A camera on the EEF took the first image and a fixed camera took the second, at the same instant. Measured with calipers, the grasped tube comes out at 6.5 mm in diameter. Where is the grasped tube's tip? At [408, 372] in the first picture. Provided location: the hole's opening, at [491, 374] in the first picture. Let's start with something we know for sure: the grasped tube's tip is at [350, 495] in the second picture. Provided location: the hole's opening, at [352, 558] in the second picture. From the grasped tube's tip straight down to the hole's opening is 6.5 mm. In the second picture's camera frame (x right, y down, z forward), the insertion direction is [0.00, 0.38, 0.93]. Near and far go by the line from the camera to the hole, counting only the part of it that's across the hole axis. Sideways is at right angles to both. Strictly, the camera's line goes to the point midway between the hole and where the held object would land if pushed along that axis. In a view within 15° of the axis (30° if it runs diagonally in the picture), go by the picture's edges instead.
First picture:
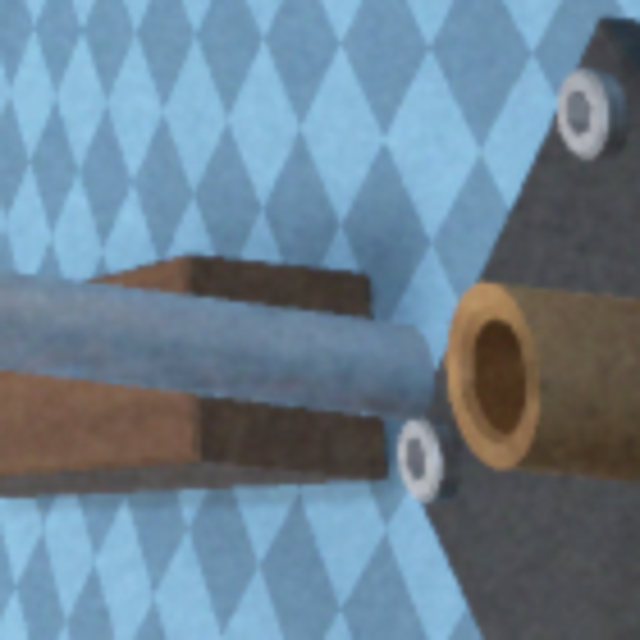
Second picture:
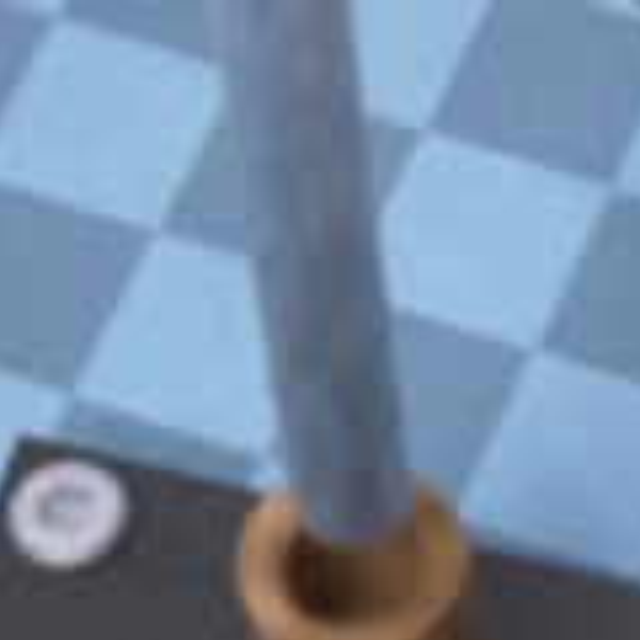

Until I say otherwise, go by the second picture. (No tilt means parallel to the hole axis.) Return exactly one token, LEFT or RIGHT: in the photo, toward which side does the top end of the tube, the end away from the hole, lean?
RIGHT
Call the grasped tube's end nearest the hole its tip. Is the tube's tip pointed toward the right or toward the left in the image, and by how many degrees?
Toward the left, 4°
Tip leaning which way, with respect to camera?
Toward the camera.
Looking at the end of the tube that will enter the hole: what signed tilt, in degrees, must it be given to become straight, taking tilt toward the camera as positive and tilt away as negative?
-2°
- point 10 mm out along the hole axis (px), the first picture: [357, 359]
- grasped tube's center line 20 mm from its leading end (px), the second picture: [316, 259]
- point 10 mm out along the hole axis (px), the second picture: [326, 458]
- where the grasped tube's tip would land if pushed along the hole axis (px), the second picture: [366, 559]
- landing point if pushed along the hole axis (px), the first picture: [496, 381]
